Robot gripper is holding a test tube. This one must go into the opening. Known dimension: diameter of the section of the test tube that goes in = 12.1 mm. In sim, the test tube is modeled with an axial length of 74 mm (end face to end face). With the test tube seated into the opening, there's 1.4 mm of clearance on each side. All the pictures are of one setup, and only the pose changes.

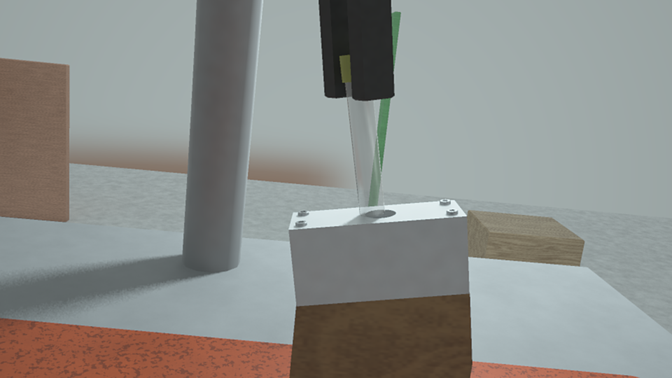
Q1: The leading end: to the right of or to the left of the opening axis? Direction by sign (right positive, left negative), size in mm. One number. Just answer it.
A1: -3.8
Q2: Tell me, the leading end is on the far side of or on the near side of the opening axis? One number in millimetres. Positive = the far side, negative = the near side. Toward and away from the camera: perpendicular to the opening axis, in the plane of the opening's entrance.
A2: -0.6
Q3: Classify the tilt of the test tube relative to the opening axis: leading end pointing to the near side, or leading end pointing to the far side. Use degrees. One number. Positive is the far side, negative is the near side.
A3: -1
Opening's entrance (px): [380, 213]
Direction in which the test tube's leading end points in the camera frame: [0.11, 0.97, 0.19]

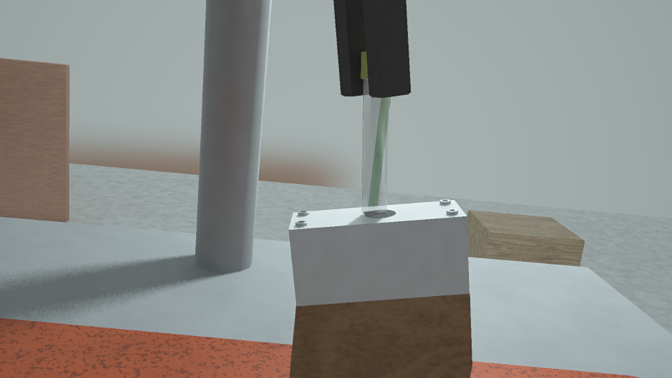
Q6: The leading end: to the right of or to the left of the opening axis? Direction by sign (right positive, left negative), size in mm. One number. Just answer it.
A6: -2.9
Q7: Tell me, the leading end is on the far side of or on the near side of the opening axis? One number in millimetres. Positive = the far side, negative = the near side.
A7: -0.8
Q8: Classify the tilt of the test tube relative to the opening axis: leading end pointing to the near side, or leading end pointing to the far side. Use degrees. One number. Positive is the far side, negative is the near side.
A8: -6
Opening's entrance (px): [380, 213]
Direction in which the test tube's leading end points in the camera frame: [-0.01, 0.99, 0.11]

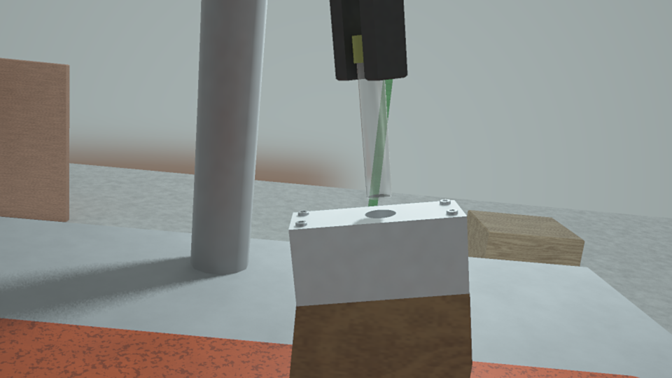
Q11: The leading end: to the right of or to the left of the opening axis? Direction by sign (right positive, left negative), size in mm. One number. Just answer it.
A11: 0.0
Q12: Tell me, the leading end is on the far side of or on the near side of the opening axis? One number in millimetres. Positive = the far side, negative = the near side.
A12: 0.0
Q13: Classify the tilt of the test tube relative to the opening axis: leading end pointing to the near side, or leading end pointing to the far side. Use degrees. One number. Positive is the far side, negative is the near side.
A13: 0
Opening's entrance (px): [380, 213]
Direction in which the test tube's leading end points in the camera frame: [0.08, 0.97, 0.21]

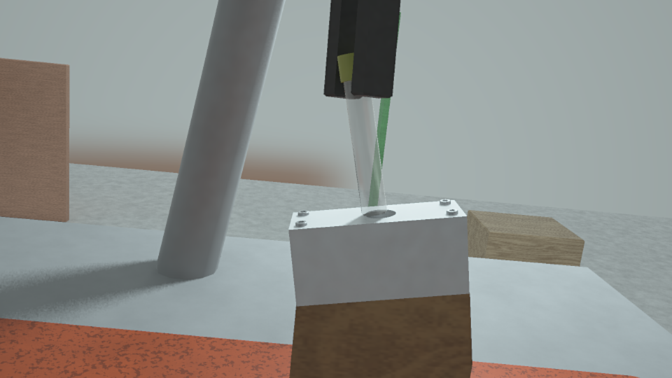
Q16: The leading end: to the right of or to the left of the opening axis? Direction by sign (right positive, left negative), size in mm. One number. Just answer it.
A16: -2.8
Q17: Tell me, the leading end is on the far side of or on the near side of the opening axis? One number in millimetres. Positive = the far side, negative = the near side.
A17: -1.8
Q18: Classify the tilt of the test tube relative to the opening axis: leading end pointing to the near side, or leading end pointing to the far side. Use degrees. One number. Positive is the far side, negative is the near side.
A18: -6
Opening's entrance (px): [380, 213]
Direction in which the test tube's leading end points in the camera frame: [0.14, 0.98, 0.11]

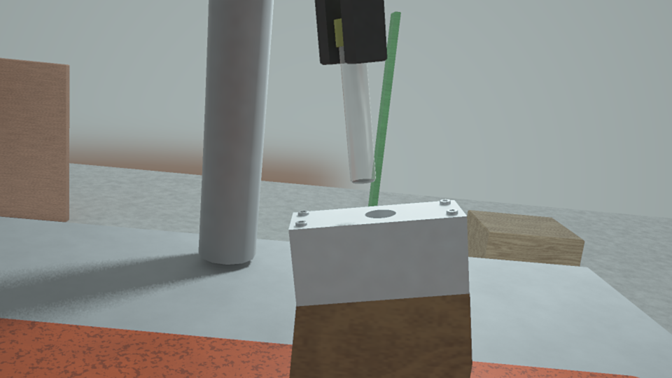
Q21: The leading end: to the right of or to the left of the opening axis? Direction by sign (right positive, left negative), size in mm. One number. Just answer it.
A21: -7.0
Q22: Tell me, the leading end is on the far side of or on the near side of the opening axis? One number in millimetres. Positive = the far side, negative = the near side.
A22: 1.7
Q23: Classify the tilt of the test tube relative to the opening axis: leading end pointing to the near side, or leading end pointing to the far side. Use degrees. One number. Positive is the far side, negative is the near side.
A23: -1
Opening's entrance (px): [380, 213]
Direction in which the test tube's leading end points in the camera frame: [0.09, 0.98, 0.20]

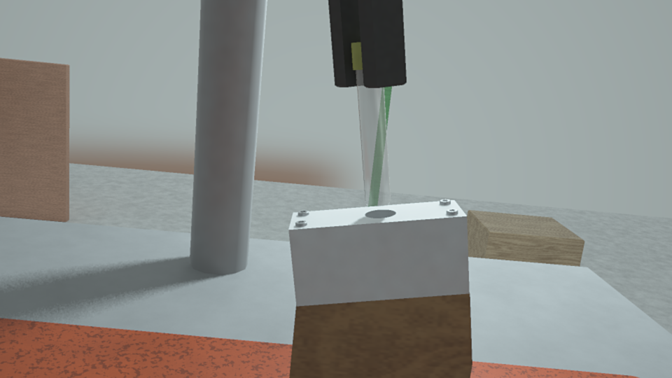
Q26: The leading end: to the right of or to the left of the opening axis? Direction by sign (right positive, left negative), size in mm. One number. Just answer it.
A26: -0.8
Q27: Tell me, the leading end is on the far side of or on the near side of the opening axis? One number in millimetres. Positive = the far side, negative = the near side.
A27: -0.7
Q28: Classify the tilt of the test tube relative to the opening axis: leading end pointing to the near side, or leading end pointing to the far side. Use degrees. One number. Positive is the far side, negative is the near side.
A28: 0
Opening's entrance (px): [380, 213]
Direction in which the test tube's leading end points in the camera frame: [0.08, 0.97, 0.22]

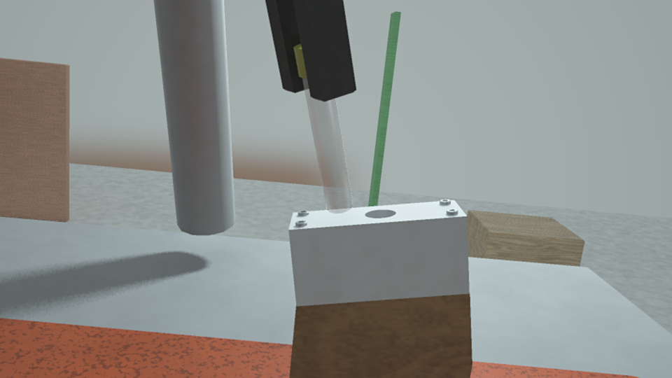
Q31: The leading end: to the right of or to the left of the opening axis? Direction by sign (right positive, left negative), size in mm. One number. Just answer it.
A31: -18.5
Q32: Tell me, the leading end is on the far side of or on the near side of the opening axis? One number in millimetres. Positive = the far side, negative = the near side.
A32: -11.3
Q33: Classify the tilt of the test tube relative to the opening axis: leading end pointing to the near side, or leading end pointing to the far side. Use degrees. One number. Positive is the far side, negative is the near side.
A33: 11
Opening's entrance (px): [380, 213]
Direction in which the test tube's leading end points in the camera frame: [0.16, 0.91, 0.39]

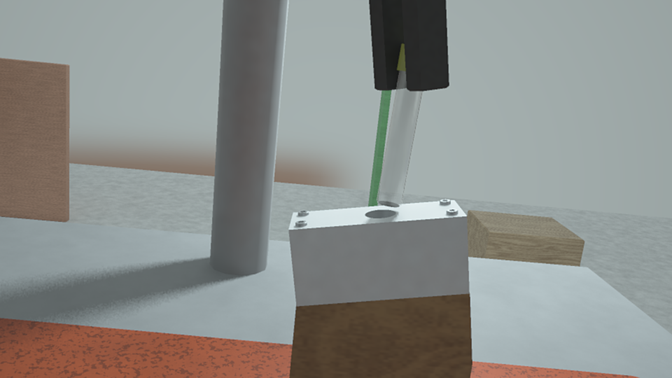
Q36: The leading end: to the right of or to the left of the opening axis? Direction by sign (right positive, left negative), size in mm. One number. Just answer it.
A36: 4.3
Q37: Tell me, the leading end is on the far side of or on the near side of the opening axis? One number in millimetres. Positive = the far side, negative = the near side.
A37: 3.4
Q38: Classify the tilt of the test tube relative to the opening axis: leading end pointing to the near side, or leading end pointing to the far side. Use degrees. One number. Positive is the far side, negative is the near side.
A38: -2
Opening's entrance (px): [380, 213]
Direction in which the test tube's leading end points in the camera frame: [-0.16, 0.97, 0.19]
